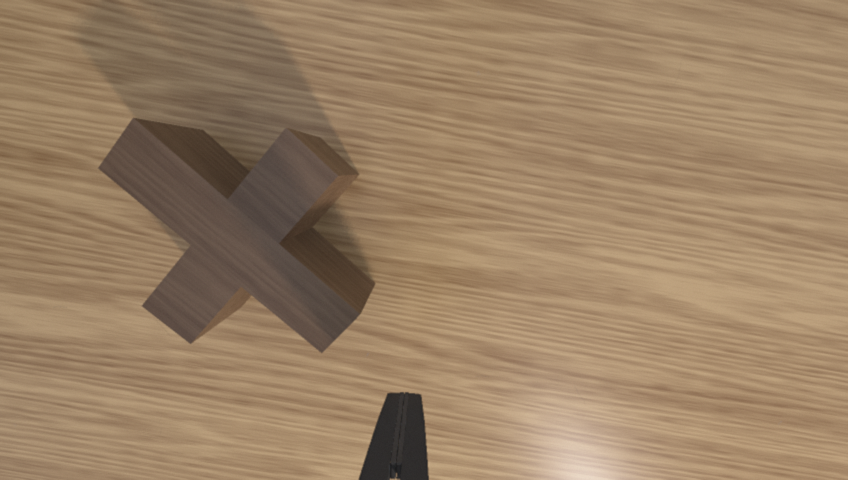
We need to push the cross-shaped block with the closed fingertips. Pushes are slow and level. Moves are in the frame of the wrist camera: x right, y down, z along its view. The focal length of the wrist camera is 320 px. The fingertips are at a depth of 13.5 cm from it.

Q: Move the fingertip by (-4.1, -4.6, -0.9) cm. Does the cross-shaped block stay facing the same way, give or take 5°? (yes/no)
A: yes
